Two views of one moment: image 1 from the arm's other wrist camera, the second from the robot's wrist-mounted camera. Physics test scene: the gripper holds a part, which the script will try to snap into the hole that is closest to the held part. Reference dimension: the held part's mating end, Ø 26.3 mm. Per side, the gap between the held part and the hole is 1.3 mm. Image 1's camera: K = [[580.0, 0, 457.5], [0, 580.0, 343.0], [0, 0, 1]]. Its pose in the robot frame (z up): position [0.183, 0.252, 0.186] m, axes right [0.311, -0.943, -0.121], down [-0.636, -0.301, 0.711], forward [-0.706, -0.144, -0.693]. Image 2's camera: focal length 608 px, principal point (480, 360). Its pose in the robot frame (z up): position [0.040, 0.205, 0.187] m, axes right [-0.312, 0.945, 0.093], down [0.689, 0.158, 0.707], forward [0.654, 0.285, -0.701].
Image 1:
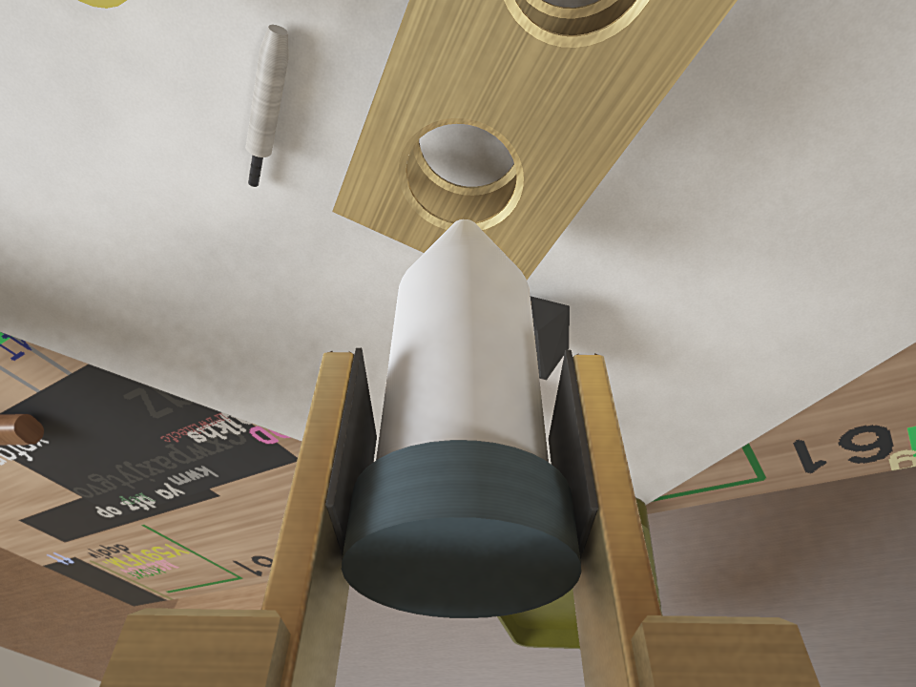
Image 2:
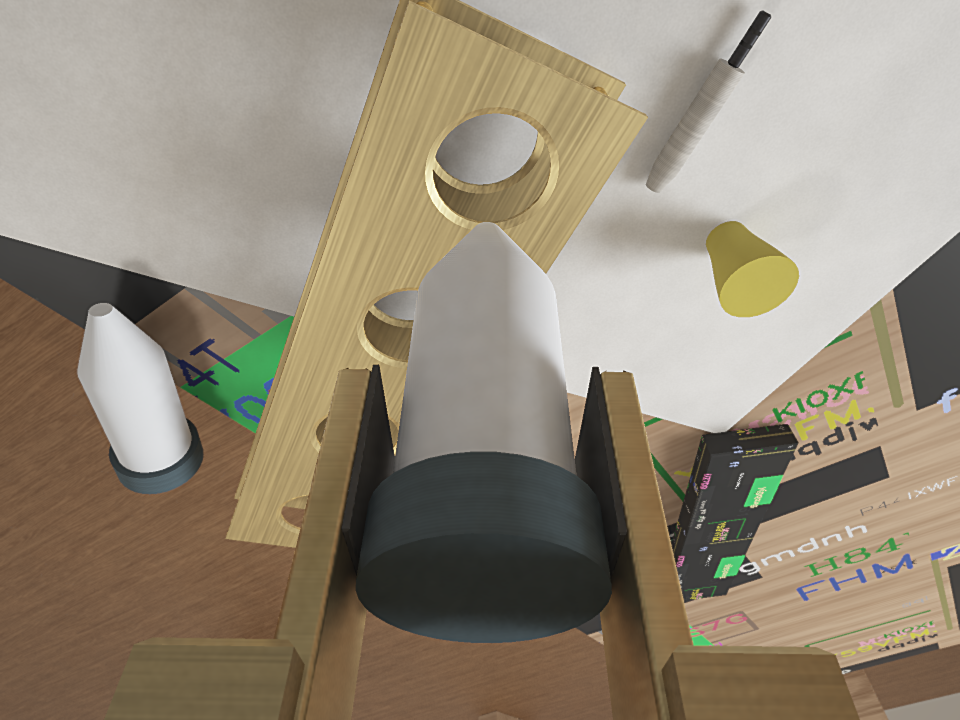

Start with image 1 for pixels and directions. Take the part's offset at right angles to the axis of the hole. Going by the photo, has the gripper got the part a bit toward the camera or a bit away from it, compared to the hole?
A bit toward the camera, 1.7 mm.

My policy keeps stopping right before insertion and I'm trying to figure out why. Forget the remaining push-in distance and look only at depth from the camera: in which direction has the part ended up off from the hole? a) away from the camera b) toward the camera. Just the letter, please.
b

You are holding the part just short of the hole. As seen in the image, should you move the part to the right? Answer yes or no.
No

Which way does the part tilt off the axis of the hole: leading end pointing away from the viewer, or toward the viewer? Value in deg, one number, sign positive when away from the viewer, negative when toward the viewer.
1

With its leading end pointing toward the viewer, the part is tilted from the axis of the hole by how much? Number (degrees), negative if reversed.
-1

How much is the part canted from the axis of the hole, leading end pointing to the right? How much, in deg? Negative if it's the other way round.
-6

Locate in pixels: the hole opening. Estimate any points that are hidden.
(460, 179)

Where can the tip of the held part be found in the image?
(464, 231)

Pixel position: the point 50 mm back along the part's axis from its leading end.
(462, 404)

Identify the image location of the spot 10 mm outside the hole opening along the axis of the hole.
(455, 200)

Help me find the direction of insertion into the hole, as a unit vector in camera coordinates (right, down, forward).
[0.12, -0.71, 0.69]

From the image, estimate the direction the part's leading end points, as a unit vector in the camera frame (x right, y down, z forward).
[0.01, -0.71, 0.70]

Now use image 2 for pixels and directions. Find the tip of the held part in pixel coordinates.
(486, 235)

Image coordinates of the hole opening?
(492, 174)

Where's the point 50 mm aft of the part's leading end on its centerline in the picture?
(485, 415)

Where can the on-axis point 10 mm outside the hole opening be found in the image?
(497, 195)

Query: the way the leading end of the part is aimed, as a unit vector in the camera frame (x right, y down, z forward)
[0.01, -0.71, 0.70]

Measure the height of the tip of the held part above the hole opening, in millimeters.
24.3 mm

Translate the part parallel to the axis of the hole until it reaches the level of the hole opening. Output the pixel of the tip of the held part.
(476, 178)

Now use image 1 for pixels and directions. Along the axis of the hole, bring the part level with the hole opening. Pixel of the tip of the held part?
(475, 177)

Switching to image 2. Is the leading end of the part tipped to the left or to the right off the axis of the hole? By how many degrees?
Right, 6°

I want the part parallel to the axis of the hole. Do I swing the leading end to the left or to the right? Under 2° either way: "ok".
Left
